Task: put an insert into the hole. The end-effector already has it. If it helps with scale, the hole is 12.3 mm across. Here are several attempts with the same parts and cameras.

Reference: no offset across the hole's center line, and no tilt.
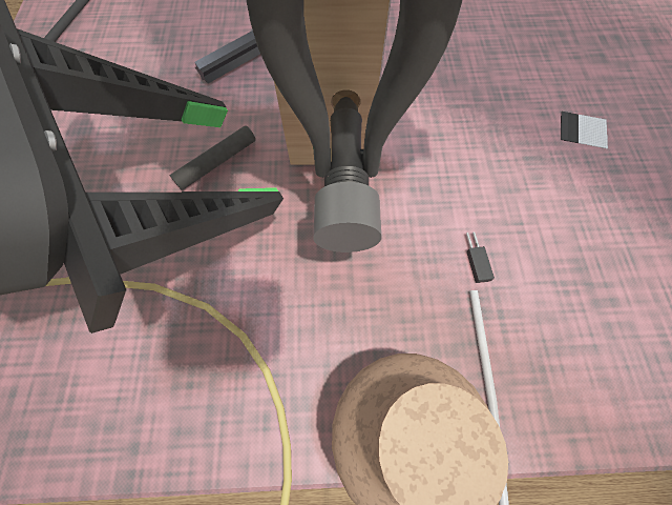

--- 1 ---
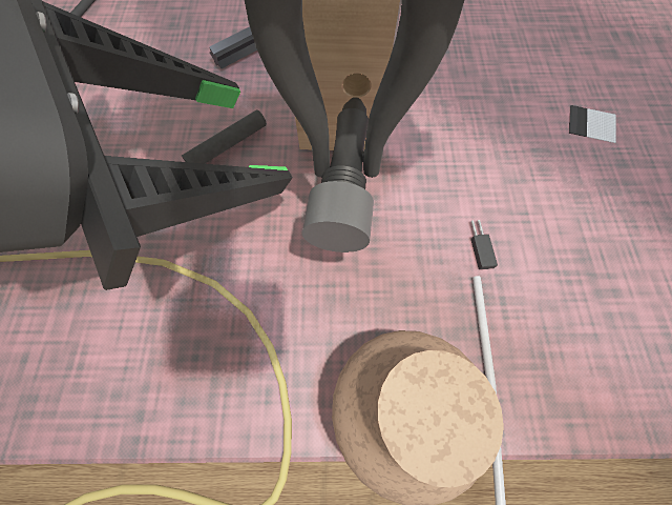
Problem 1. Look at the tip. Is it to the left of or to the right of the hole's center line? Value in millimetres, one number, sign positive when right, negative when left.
-0.2
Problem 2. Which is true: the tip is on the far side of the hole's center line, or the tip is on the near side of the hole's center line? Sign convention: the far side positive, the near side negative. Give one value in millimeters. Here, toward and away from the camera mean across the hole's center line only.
0.6

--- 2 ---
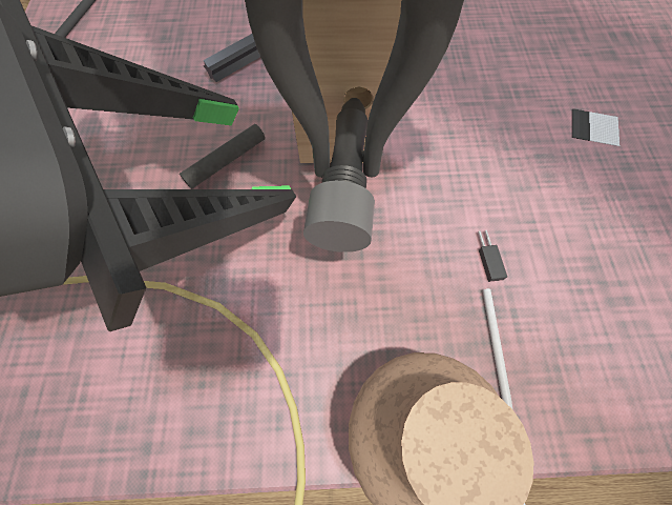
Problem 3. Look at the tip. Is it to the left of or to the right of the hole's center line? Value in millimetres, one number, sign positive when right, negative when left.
-1.7
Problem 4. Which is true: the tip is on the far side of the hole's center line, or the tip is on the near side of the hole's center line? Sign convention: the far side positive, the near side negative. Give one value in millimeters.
1.5
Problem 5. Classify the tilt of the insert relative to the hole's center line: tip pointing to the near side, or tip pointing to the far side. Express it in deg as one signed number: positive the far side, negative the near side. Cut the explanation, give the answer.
1

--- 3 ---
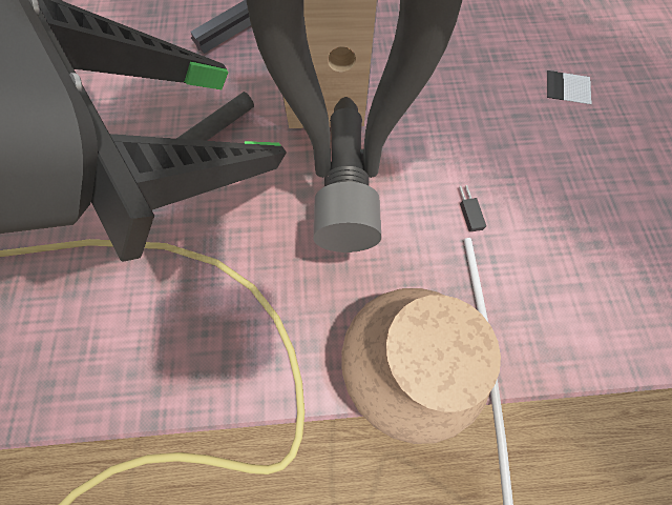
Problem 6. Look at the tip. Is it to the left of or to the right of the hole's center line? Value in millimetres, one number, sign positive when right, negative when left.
0.8
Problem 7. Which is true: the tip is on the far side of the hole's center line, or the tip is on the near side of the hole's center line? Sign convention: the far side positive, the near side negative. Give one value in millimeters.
1.4
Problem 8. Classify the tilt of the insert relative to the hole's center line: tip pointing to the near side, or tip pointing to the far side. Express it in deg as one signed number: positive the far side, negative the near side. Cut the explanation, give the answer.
2

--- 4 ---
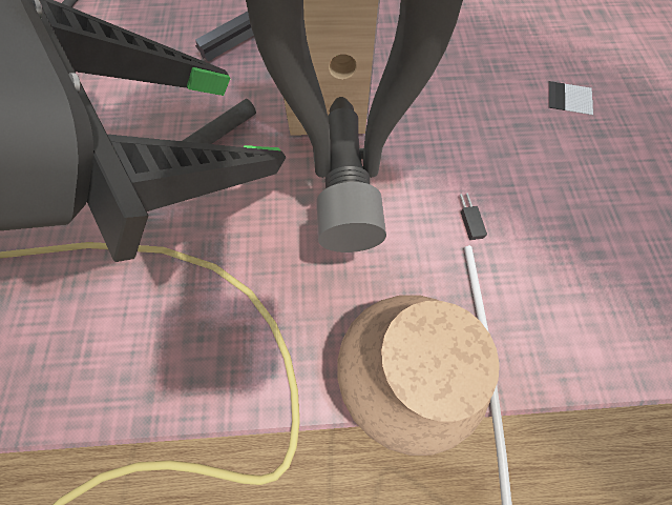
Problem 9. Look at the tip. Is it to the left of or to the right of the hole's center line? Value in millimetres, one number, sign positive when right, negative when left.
-1.5
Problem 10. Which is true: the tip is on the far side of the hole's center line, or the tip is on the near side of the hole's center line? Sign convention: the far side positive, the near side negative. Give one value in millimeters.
-0.2
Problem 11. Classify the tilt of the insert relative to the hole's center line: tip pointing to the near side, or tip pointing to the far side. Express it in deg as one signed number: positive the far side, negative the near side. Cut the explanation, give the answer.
0

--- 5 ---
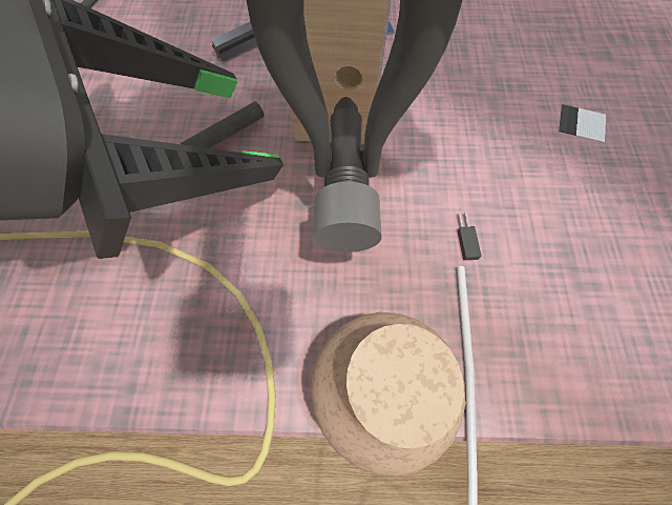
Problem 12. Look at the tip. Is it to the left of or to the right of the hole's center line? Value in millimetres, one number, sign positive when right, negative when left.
-0.4
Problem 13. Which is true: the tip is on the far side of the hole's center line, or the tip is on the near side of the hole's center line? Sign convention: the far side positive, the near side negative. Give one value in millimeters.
-2.5
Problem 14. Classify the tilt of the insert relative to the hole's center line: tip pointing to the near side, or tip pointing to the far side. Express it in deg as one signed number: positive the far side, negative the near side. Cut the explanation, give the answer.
0

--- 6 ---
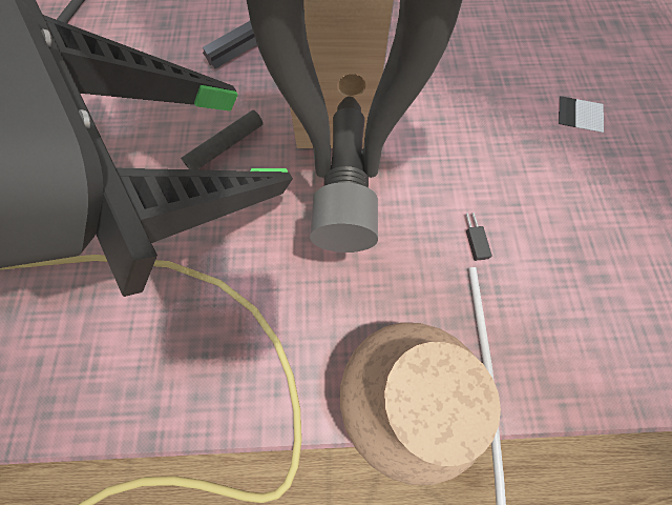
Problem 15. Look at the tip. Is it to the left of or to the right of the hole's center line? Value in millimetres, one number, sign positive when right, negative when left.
-1.1
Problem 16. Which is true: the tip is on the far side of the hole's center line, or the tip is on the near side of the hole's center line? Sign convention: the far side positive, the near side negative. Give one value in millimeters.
-3.0
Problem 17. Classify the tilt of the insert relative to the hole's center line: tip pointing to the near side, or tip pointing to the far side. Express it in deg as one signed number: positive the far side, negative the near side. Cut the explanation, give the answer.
1

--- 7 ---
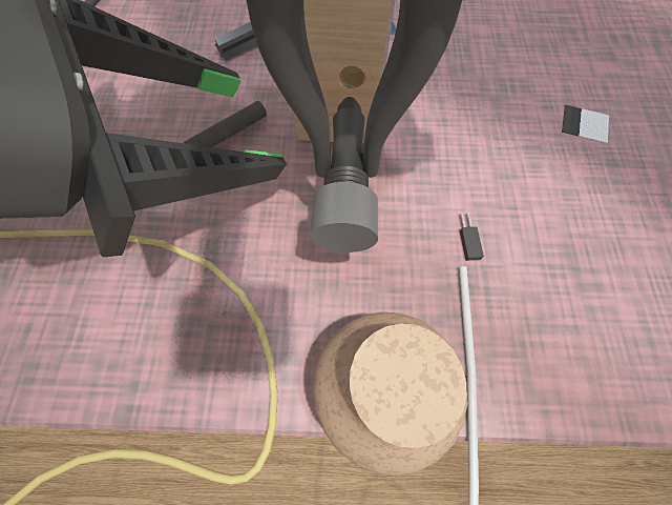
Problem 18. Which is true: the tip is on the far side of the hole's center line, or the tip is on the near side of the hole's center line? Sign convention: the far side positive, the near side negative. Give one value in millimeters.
-2.7
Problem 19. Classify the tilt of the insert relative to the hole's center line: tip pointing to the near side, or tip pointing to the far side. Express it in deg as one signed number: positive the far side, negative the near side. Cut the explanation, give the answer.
0
